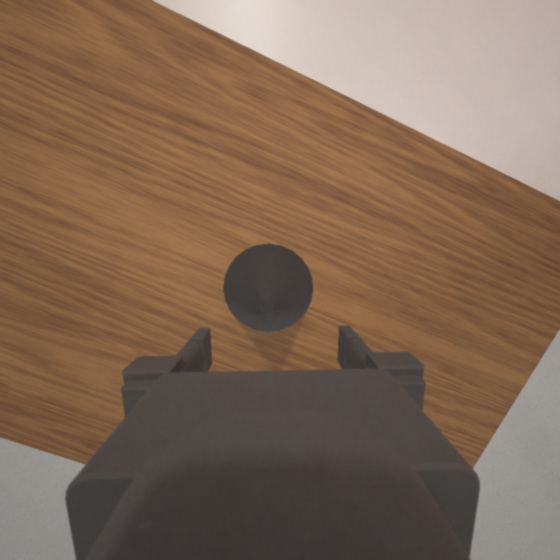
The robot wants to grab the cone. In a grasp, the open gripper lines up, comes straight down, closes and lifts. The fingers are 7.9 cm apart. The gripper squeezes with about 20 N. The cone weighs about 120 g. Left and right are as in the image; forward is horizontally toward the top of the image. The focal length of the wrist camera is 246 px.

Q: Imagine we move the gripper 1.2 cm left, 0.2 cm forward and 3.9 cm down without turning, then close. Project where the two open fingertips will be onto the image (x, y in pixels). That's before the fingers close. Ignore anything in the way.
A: (208, 322) and (310, 320)

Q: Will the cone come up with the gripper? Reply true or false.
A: false

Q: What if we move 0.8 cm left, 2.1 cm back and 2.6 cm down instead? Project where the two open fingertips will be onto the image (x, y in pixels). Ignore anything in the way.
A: (210, 358) and (316, 356)

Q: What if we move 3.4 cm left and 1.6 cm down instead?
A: (167, 336) and (283, 334)

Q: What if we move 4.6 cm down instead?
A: (225, 321) and (323, 320)

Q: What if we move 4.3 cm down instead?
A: (225, 322) and (324, 321)

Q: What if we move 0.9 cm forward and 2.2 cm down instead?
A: (218, 320) and (330, 318)

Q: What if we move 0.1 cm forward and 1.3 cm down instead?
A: (216, 336) and (333, 334)

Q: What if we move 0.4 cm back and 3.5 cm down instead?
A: (223, 330) and (326, 329)
